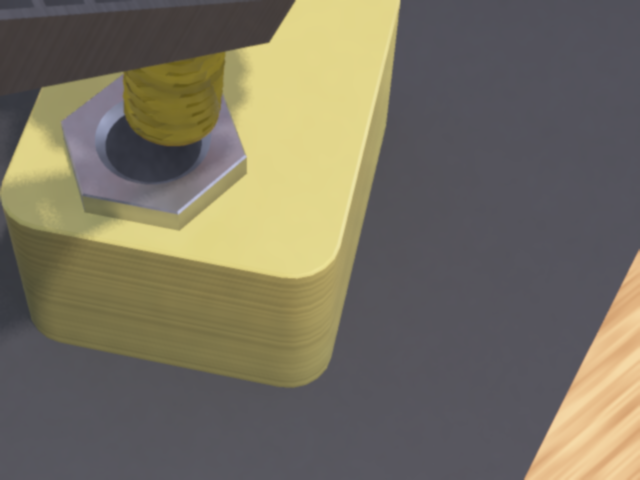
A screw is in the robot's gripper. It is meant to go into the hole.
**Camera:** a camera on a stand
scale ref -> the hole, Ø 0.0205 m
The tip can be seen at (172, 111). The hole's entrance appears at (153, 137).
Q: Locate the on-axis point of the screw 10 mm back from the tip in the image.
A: (173, 78)
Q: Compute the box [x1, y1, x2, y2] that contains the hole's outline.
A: [104, 100, 201, 176]
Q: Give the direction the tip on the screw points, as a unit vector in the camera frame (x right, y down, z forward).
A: [-0.11, 0.58, 0.81]
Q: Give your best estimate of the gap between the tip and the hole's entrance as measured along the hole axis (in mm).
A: 13.0 mm
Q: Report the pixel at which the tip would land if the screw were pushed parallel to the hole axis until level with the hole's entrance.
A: (175, 150)
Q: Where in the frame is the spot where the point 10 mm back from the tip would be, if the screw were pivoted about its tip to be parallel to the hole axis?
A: (169, 79)
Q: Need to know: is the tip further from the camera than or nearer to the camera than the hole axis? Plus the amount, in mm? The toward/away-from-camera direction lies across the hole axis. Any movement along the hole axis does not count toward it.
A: Nearer, 3.8 mm
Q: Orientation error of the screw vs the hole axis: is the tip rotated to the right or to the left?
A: Left
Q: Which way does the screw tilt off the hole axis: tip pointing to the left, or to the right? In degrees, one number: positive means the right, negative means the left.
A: -4.7
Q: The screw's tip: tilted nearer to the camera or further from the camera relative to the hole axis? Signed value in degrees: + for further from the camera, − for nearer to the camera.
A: -1.0
